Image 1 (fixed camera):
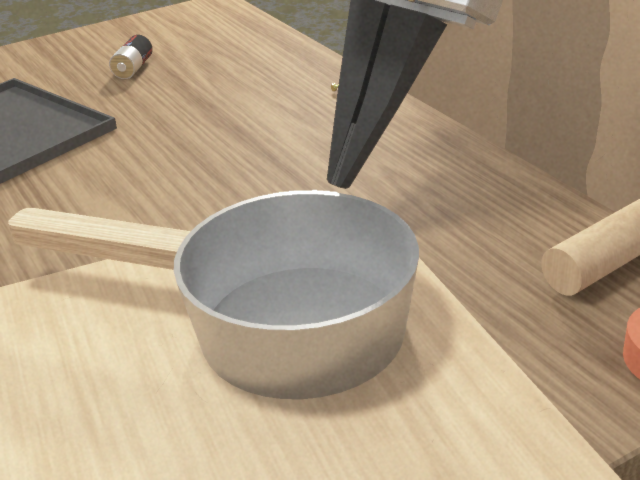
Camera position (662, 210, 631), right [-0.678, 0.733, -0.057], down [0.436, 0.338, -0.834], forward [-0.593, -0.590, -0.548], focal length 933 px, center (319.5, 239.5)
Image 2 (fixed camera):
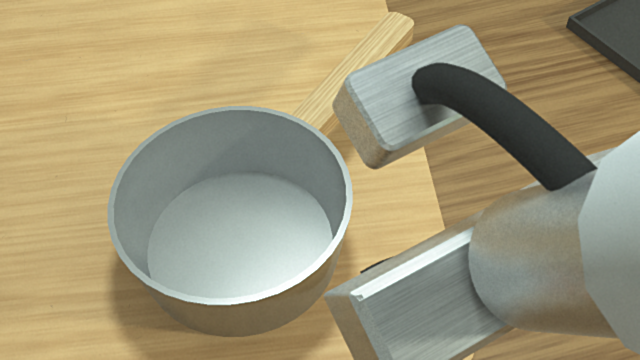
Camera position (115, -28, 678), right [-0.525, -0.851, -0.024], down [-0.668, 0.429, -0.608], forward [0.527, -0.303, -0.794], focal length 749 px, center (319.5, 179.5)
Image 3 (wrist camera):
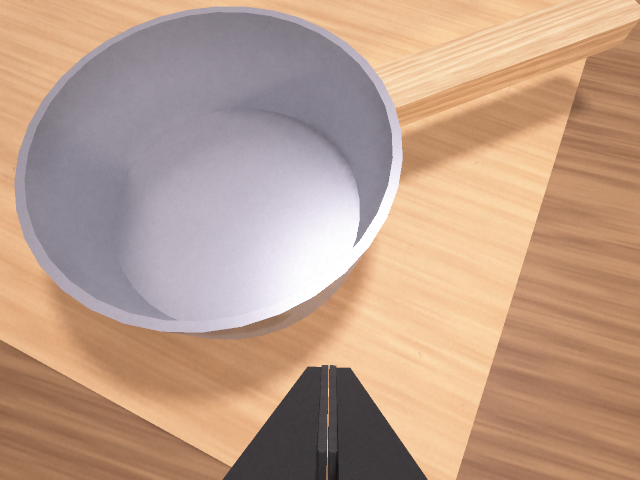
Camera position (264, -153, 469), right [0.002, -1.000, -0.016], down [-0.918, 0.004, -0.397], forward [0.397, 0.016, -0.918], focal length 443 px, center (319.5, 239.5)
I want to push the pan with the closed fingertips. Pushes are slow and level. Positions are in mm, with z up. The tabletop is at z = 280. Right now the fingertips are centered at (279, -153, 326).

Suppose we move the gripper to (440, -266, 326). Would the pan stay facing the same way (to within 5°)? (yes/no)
no

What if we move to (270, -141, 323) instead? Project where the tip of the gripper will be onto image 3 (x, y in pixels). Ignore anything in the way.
(289, 409)

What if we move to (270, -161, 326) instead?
(354, 408)
